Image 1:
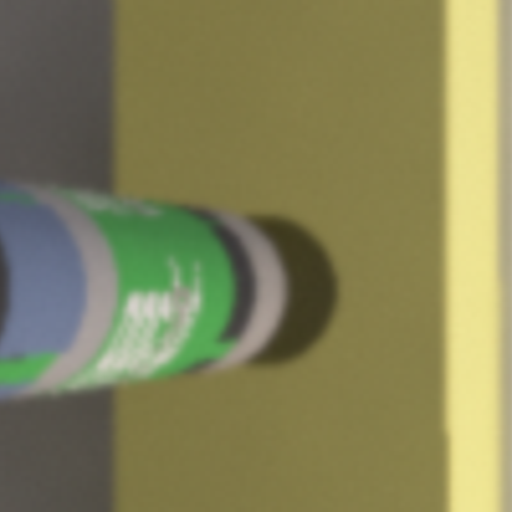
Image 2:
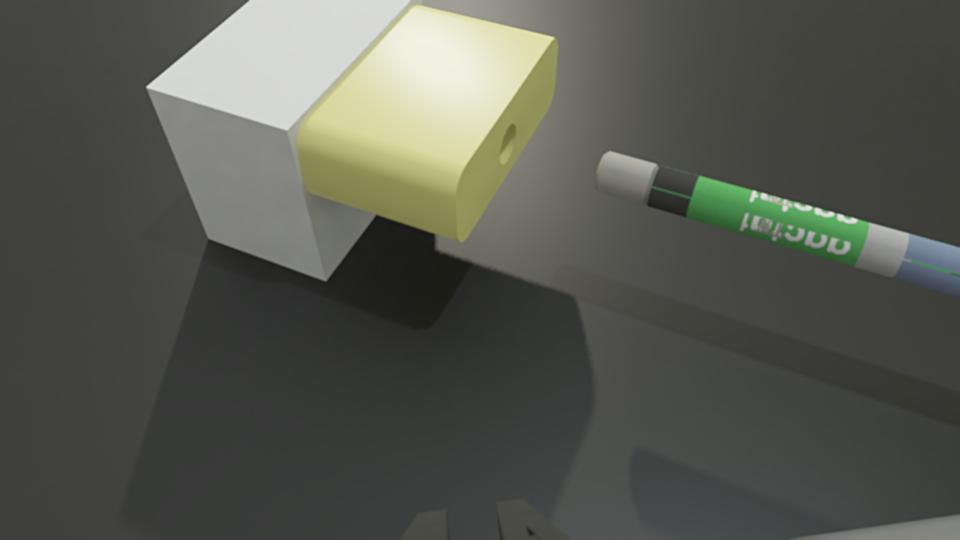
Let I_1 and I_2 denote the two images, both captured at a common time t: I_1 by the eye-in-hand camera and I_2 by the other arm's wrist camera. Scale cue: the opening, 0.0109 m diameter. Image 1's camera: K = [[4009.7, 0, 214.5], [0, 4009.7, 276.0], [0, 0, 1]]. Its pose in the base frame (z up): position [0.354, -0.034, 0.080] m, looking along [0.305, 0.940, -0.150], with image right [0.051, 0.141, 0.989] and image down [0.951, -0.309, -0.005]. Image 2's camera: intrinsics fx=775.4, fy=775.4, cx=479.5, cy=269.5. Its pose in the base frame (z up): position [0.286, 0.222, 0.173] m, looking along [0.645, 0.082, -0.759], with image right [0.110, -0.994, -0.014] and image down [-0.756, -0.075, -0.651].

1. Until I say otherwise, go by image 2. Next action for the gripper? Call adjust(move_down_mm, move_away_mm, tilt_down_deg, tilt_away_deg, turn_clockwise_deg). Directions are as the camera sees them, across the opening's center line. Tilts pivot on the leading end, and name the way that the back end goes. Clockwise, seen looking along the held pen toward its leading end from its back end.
adjust(-0.1, 0.0, 0, 0, 0)
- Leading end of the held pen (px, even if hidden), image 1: (206, 289)
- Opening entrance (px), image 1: (261, 290)
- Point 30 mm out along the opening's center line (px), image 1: (196, 291)
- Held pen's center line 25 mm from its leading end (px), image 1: (141, 289)
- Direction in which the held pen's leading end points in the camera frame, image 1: [0.15, 0.00, 0.99]
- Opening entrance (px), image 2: (508, 143)
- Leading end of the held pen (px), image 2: (600, 170)
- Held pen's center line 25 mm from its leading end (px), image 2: (698, 198)
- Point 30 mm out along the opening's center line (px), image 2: (618, 175)
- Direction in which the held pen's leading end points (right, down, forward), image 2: [-0.91, -0.31, 0.28]
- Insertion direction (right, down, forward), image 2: [-0.91, -0.31, 0.28]
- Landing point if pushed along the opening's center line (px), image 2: (507, 144)
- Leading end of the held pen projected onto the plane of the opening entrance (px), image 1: (260, 289)

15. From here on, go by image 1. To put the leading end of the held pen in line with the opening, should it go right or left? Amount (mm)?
0.1 mm right
